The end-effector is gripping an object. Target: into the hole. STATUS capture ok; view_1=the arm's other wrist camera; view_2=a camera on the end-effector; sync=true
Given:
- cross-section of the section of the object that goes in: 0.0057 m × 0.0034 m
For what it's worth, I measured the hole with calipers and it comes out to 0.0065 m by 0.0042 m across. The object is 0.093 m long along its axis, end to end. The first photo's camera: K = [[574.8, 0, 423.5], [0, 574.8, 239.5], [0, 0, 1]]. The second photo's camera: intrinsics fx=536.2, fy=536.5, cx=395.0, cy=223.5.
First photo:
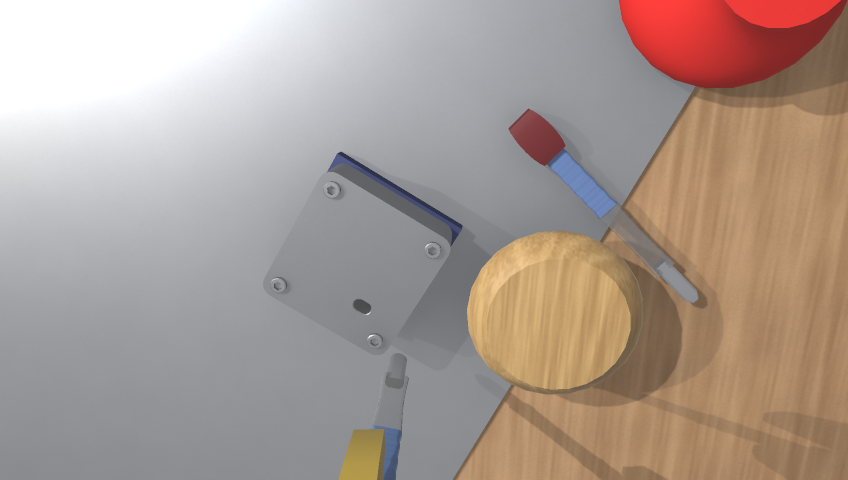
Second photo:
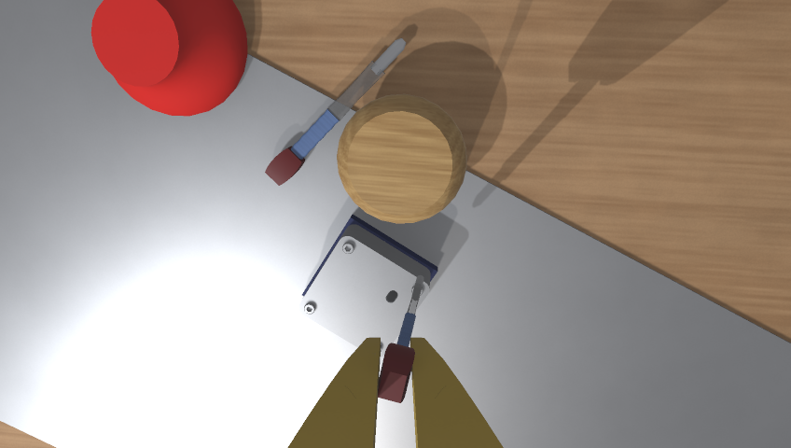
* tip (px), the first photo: x=399, y=355
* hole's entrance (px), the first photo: x=362, y=306
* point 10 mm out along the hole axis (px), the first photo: x=356, y=318
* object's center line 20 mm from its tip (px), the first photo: x=394, y=383
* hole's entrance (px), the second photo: x=391, y=296
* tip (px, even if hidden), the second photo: x=420, y=278
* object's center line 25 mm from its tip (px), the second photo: x=414, y=299
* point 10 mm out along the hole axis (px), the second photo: x=389, y=305
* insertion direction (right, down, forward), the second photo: [0.09, -0.30, 0.95]
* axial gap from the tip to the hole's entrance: 8.0 mm
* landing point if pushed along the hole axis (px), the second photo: x=421, y=272
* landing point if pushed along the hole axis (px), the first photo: x=401, y=345

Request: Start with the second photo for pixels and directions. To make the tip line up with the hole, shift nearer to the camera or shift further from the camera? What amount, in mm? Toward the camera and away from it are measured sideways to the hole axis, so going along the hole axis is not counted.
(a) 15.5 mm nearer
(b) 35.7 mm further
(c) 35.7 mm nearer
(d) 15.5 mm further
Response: d

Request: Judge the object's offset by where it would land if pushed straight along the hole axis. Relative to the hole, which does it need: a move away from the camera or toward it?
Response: away

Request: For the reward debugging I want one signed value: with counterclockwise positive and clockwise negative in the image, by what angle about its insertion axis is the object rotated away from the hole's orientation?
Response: 20.3°

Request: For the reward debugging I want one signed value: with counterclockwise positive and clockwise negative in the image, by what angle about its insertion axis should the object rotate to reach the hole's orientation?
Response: -20.3°

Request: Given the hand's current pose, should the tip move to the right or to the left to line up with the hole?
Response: left

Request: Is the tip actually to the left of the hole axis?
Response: no

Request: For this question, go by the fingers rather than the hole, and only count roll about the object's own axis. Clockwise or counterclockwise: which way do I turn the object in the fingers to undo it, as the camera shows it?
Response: counterclockwise

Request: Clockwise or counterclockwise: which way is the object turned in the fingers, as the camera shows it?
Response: clockwise

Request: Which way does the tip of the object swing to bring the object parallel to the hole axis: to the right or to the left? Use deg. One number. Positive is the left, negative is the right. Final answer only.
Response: 2.9

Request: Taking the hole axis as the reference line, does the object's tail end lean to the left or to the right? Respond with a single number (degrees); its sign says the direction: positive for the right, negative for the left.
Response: -2.9

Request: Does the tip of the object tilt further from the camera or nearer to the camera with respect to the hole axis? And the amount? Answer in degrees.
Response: 2.3° further
